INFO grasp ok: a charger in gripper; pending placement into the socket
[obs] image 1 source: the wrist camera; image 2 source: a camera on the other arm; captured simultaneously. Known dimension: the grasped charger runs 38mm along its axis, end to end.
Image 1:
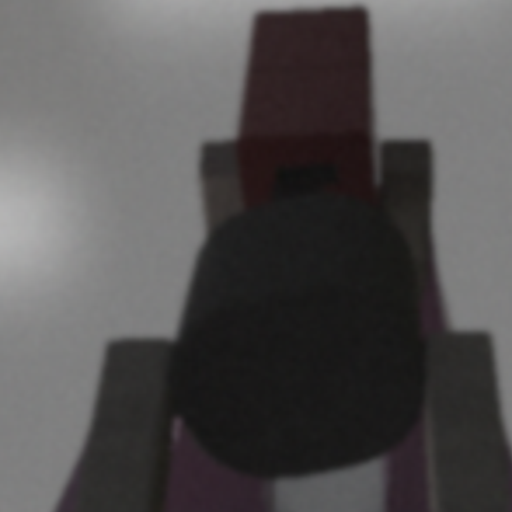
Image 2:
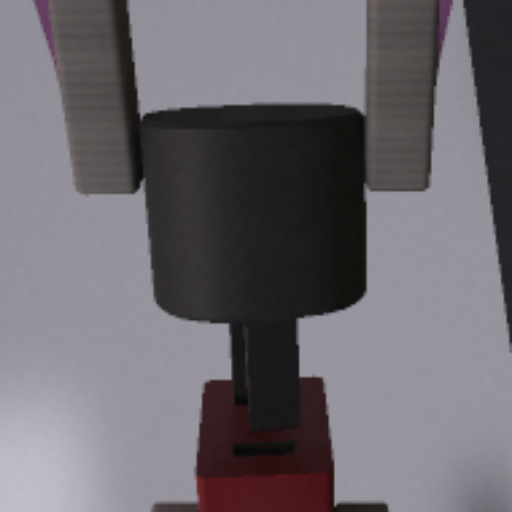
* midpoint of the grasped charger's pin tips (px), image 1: (312, 224)
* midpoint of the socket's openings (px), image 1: (311, 216)
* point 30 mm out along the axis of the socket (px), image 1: (303, 371)
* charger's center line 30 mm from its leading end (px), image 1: (300, 350)
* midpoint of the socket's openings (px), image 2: (264, 422)
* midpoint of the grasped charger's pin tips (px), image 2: (265, 410)
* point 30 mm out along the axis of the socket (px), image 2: (254, 202)
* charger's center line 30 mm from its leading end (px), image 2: (254, 178)
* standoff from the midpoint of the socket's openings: 2 mm
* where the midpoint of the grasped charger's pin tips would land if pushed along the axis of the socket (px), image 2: (266, 422)
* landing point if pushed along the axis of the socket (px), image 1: (312, 216)
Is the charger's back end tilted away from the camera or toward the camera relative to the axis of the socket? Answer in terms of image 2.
away
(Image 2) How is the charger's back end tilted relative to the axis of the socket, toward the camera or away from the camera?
away
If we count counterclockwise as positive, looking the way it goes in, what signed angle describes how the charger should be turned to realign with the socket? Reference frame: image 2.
-11°
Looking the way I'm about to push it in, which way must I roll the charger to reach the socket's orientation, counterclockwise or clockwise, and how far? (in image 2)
Clockwise, 11°.
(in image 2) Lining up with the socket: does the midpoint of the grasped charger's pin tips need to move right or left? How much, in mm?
0 mm
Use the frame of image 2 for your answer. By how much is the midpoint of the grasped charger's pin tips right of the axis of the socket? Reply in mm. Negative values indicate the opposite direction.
0
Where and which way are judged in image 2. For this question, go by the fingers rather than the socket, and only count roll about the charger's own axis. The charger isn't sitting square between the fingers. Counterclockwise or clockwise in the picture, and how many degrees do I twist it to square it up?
Clockwise, 13°
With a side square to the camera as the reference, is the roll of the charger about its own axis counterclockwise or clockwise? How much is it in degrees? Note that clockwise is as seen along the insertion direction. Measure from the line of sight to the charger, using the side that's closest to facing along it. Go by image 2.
counterclockwise, 10 deg
